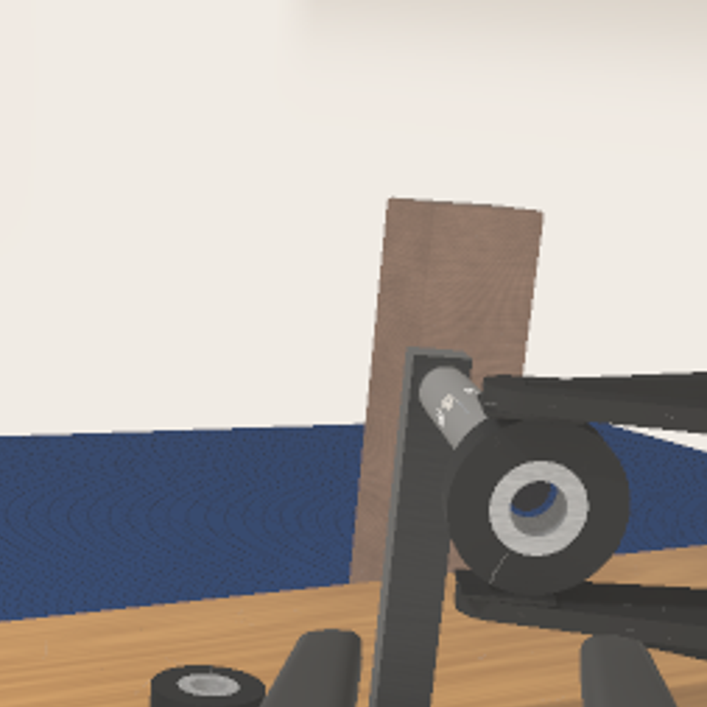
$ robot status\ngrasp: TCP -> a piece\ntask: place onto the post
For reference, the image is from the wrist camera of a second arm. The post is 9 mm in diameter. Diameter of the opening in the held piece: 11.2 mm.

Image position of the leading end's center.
[529, 490]
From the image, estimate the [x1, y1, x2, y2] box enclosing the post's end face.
[506, 467, 550, 511]
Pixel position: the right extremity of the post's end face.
[550, 489]
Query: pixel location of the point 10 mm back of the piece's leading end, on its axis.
[536, 504]
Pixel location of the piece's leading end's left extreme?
[441, 490]
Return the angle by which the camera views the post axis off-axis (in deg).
18°
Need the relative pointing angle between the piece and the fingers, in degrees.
90°
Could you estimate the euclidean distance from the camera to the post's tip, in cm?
29.9 cm
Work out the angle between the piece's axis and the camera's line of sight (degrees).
18°
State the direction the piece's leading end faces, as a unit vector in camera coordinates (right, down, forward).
[0.00, -0.37, 0.93]
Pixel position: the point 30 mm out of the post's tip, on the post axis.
[560, 527]
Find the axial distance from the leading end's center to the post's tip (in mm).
1.4 mm
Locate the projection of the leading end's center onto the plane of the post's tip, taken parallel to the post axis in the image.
[528, 488]
